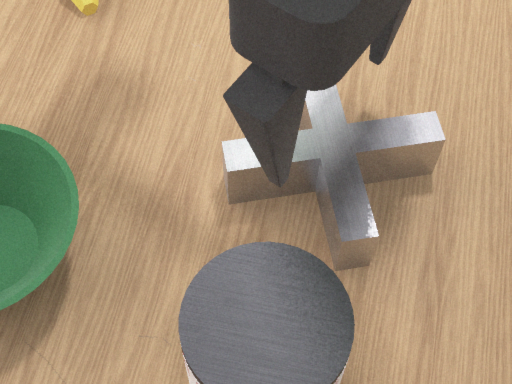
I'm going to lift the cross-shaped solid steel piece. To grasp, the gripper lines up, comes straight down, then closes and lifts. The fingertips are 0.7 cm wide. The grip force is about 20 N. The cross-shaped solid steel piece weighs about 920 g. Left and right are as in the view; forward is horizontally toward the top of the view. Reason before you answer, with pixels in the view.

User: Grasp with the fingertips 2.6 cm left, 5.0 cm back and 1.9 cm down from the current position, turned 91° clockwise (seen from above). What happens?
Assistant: Open fingertips: (211, 178) and (351, 269)
Their height above the table: 1.7 cm
Way in: clear.
The fingers overlap it by 1.6 cm from their tips.
They meet a corner or a slope.
That's too steep for friction to hold.
Answer: It slips out as the fingers close.
